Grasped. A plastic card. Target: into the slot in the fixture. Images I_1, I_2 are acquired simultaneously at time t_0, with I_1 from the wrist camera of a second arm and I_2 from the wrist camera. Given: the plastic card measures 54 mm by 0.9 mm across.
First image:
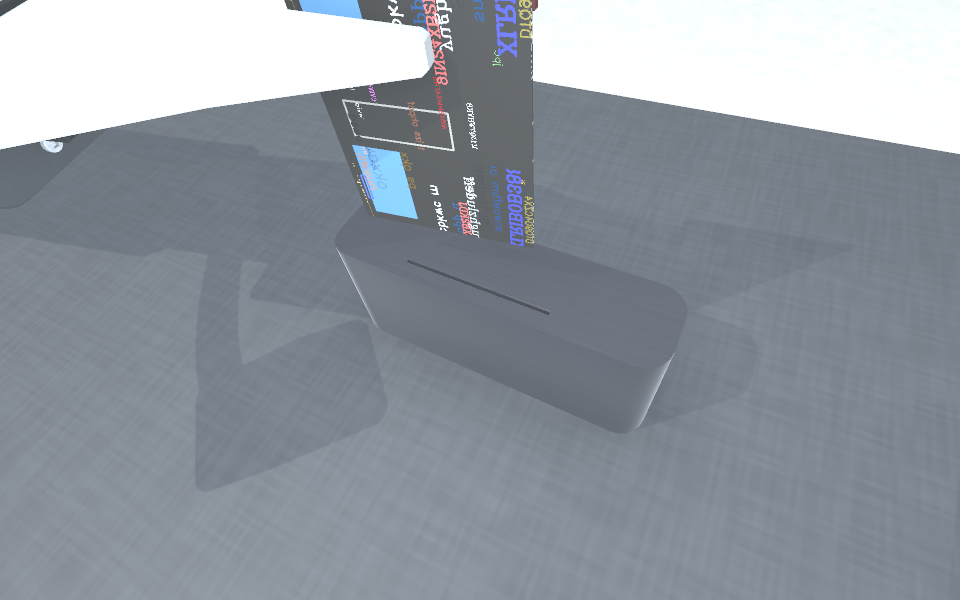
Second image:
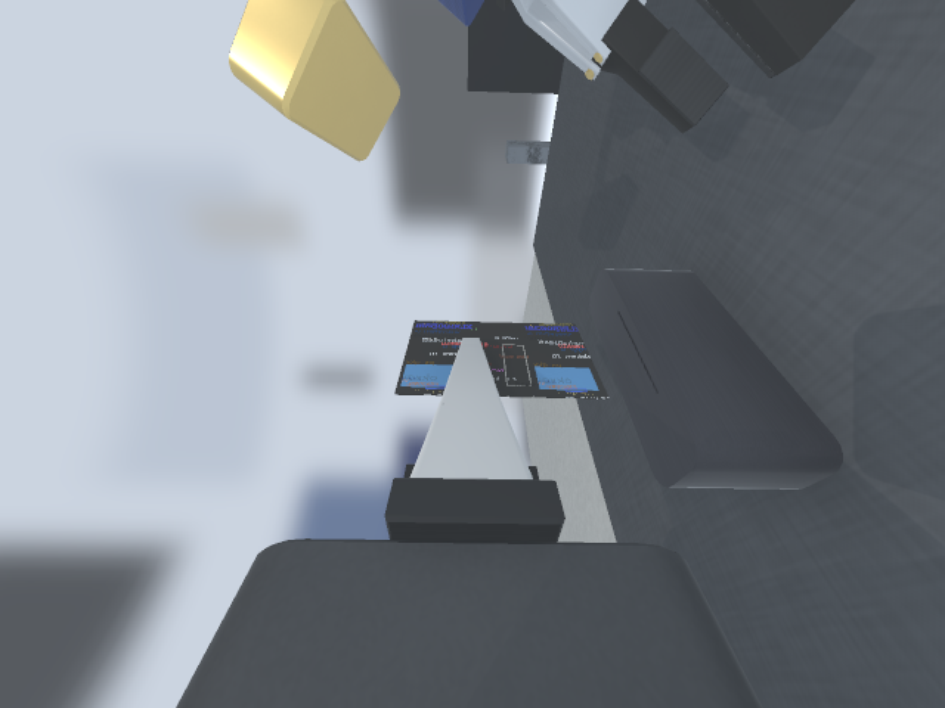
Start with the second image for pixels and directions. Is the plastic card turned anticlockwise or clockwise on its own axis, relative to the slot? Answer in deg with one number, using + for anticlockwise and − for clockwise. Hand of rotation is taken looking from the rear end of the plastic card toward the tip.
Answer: 9

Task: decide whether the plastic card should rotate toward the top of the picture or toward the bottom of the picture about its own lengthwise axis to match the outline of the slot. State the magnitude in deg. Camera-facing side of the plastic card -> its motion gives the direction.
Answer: down, 9°

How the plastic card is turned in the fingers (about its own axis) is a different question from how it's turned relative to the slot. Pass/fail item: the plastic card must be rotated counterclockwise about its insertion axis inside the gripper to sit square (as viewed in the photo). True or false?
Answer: True

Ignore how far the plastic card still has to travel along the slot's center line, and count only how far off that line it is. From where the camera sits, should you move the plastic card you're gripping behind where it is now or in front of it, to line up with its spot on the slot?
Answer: Behind

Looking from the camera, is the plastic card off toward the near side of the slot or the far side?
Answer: Near side

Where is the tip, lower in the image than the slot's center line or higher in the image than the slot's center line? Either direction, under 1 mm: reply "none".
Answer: lower

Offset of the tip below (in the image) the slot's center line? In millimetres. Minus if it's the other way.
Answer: 4.7

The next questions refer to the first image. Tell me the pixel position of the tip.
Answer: [447, 230]

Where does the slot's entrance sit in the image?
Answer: [474, 285]

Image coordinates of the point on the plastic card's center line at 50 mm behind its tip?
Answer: [412, 70]

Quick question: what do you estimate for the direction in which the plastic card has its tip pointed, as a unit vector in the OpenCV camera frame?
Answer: [0.10, 0.58, 0.81]

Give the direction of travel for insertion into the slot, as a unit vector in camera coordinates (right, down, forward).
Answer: [0.10, 0.58, 0.81]

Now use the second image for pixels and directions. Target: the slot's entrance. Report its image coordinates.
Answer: [635, 347]

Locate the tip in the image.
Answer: [589, 356]

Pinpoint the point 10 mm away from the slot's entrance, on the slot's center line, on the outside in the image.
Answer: [614, 346]

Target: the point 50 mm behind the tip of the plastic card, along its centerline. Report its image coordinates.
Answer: [483, 354]

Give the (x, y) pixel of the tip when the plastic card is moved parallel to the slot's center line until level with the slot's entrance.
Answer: [639, 357]

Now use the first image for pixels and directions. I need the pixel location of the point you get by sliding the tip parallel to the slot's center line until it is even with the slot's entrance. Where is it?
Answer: [457, 278]

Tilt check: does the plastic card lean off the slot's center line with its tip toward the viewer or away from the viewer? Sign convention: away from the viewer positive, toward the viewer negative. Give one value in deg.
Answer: 0
